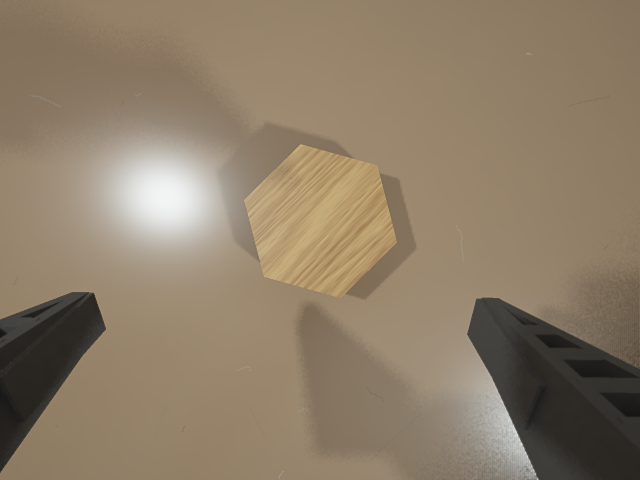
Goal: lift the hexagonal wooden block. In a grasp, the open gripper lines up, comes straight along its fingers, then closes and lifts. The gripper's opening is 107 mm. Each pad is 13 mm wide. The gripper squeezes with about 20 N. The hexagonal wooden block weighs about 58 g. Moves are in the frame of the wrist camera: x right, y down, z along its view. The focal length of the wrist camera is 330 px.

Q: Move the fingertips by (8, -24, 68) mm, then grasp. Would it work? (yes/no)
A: no

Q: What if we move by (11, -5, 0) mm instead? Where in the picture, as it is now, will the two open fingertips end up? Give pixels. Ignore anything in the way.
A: (139, 294) and (510, 299)
